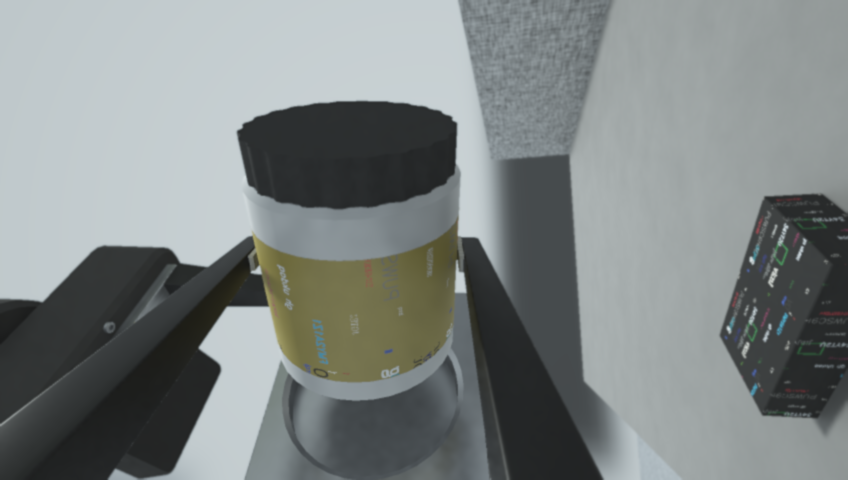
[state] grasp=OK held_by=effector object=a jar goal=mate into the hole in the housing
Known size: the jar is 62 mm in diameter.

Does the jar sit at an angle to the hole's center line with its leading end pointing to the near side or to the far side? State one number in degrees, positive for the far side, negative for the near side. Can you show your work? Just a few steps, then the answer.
If it were straight, the jar would be seen about 37° from end-on
It's seen about 48° from end-on
Its back end leans 48 - 37 = 11° to the far side, so its leading end points to the near side
=> -11

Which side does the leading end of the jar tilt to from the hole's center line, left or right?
left

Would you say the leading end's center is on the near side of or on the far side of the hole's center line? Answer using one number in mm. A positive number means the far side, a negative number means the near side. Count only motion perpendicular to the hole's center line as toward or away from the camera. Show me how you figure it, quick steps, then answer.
Leading end at (368, 334), hole at (374, 383)
Gap along the axis ≈ 25.4 mm
Pushed straight in, it lands at (373, 371)
Its miss has a component of 11.3 px to the far side
Scale that way ≈ 2.22 px/mm
Offset = 11.3 / 2.22 = 5.1 mm
=> +5.1
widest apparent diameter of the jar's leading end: 161 px
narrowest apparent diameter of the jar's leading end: 111 px
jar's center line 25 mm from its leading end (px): (363, 278)
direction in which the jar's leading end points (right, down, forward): [0.00, 0.86, 0.50]
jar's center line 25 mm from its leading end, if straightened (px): (361, 288)
